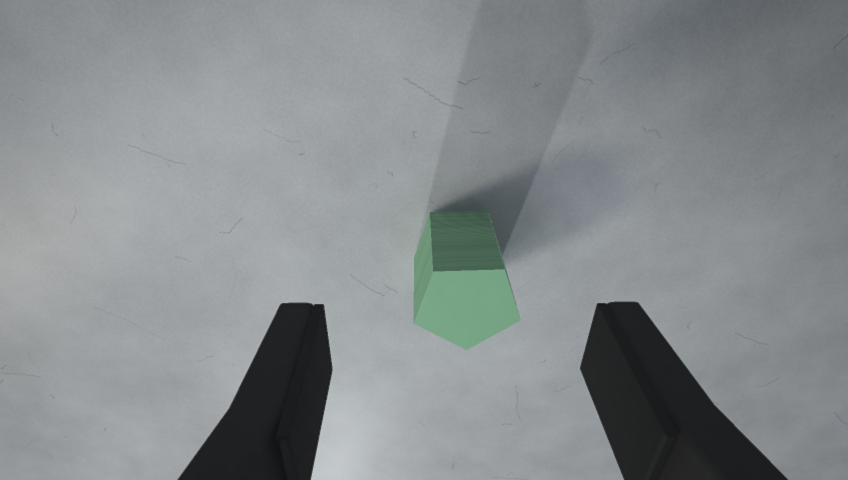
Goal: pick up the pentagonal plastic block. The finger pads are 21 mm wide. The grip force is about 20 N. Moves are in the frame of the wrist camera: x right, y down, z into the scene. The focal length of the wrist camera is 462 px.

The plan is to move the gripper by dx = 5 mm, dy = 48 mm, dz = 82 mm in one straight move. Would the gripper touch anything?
No.
